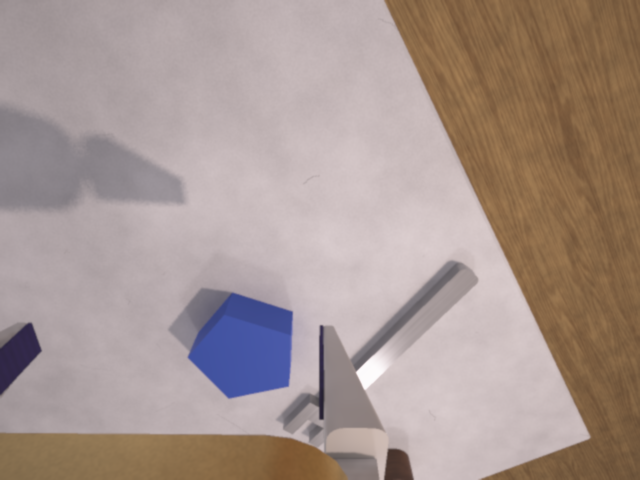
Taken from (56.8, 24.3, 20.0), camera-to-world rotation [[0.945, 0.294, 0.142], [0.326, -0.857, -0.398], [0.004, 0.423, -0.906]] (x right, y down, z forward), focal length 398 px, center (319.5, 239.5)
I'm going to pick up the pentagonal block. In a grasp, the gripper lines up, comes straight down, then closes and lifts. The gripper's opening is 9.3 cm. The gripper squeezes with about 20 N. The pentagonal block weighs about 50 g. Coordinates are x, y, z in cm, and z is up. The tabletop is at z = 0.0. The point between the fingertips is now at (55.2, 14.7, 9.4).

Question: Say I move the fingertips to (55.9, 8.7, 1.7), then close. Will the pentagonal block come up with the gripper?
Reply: Yes
